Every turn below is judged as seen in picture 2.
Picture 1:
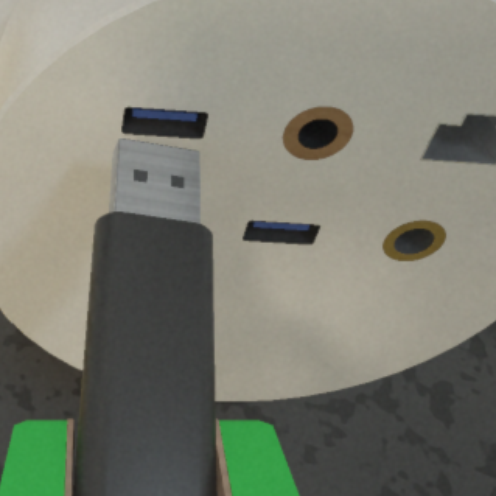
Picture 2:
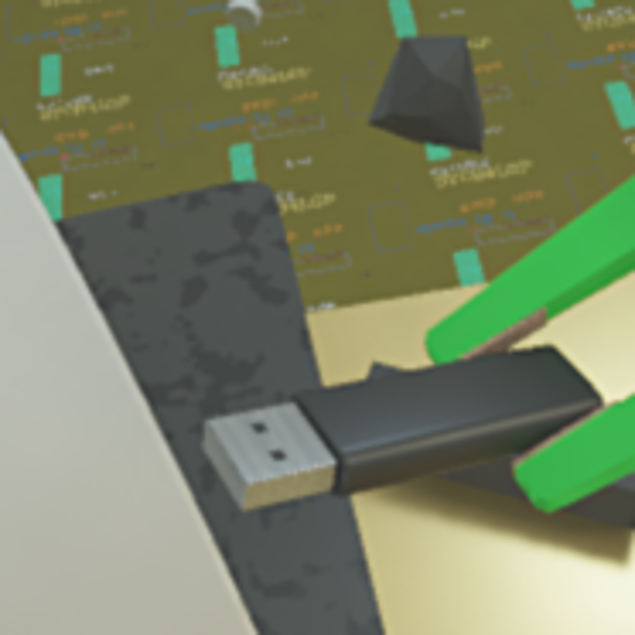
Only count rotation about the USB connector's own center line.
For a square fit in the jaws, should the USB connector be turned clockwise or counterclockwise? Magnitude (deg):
11° clockwise

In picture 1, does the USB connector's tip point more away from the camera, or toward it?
Away

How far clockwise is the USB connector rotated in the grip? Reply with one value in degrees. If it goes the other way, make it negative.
-11
